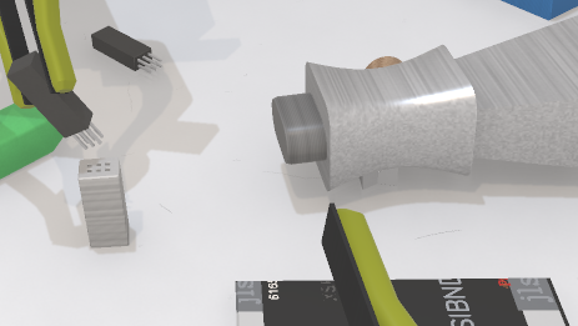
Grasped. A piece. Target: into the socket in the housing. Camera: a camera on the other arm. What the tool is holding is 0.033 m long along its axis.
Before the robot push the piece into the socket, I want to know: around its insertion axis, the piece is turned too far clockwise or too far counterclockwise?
Too far clockwise
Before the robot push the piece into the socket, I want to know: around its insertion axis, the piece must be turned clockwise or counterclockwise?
Counterclockwise
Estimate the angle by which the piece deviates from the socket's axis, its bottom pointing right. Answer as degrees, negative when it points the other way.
29.0
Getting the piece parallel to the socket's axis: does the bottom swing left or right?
left
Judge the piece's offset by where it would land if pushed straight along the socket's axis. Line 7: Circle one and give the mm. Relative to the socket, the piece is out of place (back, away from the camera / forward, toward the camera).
Back, away from the camera, 6.3 mm
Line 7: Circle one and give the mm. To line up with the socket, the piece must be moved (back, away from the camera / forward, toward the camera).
Forward, toward the camera, 6.3 mm
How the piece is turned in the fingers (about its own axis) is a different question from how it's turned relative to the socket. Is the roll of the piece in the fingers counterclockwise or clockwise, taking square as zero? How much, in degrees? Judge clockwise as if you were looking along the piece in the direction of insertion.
0.0°
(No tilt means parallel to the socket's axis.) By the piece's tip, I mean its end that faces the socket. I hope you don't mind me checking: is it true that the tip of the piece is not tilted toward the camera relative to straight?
No
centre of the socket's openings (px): (98, 167)
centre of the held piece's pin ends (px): (94, 142)
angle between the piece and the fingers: 45.3°
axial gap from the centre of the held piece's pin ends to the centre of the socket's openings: 3.8 mm
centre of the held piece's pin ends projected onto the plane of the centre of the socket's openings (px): (96, 153)
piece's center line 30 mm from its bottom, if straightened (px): (79, 52)
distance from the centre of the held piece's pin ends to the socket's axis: 6.3 mm
